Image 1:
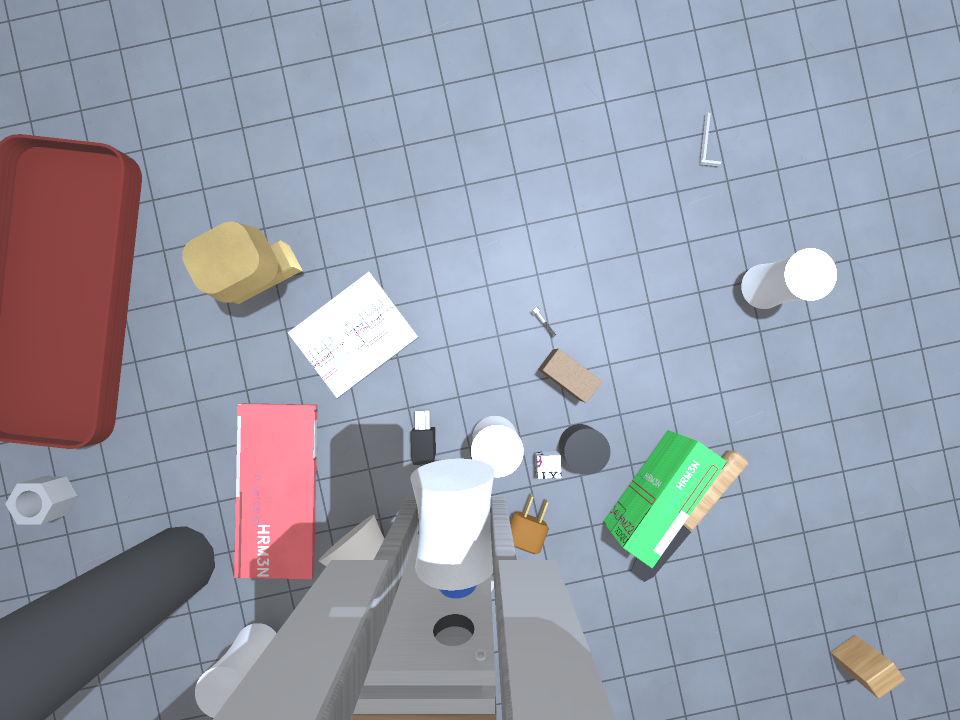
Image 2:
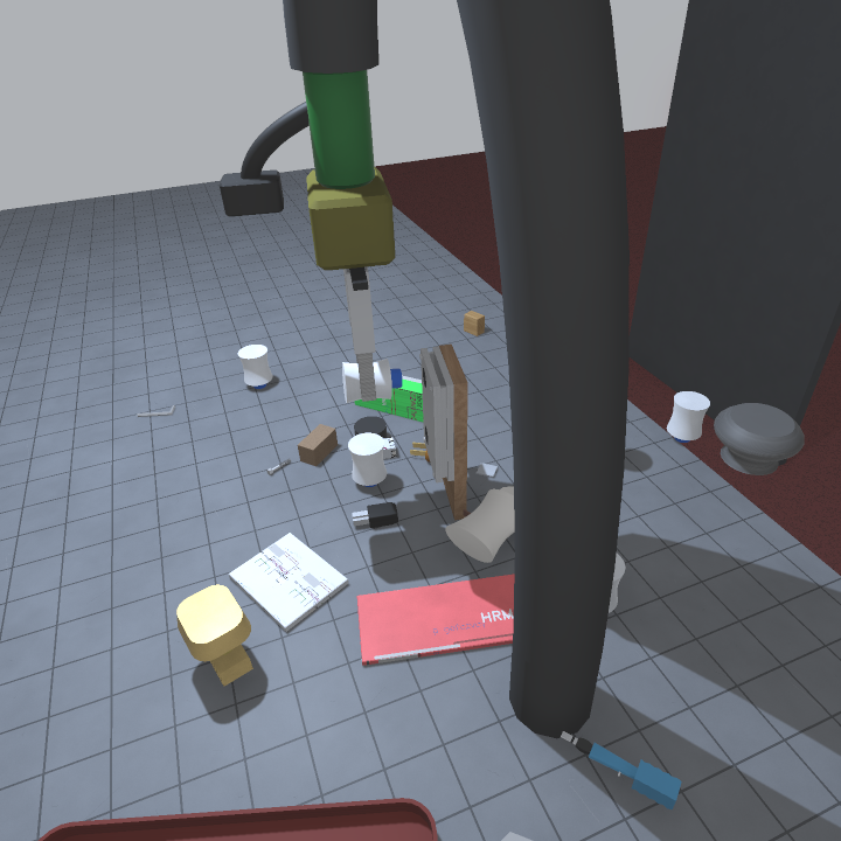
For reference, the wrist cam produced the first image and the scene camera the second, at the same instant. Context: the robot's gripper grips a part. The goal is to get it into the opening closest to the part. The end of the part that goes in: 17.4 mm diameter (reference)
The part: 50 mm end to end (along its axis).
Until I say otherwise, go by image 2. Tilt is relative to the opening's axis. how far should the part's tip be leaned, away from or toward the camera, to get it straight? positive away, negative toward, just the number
-4°
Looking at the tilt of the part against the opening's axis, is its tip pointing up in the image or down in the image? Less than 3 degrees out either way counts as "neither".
neither
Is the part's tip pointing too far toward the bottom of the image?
Yes
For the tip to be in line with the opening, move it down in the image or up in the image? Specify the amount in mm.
2 mm down
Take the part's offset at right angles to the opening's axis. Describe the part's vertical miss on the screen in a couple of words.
Too far up
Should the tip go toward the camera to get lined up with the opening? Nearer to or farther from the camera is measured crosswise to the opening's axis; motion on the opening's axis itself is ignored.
yes
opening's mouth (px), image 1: [453, 629]
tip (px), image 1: [458, 584]
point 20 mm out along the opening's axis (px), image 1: [453, 584]
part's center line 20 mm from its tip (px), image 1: [455, 540]
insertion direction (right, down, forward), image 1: [0.00, 1.00, 0.00]
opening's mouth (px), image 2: [424, 377]
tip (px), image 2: [400, 377]
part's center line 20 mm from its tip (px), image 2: [378, 379]
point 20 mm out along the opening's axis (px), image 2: [402, 380]
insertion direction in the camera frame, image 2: [0.99, -0.12, 0.11]
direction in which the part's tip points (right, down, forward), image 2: [0.98, -0.10, 0.18]
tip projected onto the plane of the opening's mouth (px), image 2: [424, 375]
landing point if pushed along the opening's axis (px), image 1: [458, 631]
